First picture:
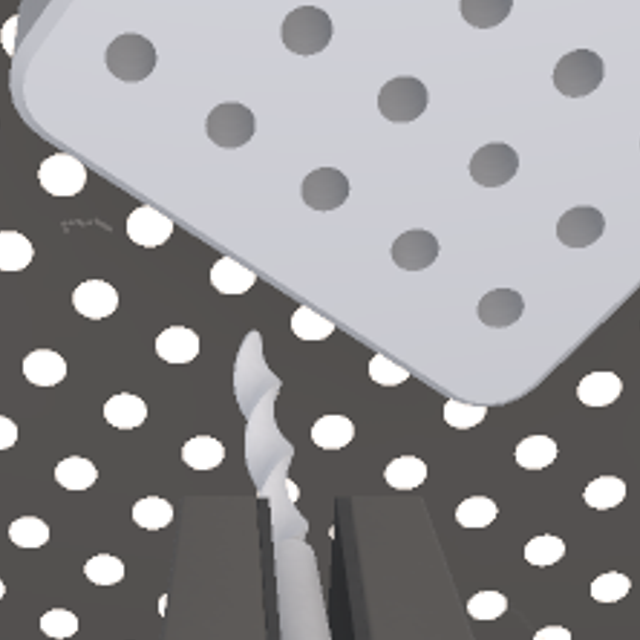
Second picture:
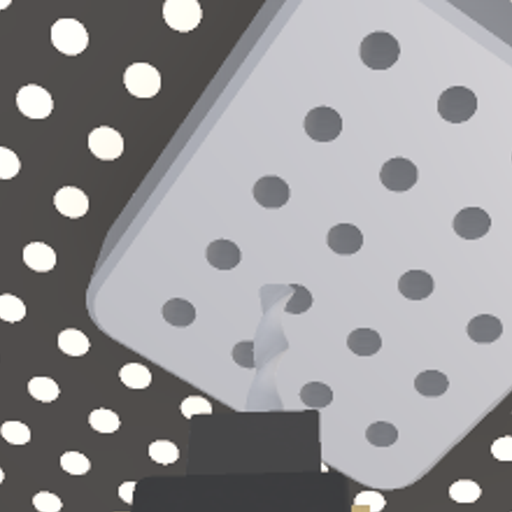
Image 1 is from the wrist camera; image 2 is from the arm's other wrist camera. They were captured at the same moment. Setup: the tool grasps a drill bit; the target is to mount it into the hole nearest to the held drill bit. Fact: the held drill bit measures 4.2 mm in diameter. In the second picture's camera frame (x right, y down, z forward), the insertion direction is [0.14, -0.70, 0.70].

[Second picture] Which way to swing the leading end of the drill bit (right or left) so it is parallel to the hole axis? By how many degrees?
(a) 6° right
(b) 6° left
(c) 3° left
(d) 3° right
d
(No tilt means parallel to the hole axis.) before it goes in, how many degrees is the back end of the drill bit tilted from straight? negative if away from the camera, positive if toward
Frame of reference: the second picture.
-3°
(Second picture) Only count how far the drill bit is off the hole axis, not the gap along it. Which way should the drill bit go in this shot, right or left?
It should go right.
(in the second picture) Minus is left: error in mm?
-2 mm
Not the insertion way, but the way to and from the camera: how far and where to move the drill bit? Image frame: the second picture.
1 mm closer to the camera
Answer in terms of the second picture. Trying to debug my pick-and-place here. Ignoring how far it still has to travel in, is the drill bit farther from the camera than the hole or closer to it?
Farther
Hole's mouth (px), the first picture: (230, 125)
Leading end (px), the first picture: (251, 349)
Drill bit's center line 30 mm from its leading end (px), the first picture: (286, 548)
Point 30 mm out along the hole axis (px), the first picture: (238, 273)
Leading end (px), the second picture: (277, 289)
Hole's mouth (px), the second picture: (323, 124)
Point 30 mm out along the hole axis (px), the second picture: (303, 240)
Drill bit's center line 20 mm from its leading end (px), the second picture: (265, 399)
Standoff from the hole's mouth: 39 mm
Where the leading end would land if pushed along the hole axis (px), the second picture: (306, 131)
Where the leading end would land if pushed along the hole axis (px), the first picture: (239, 145)
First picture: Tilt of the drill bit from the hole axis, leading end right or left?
Left
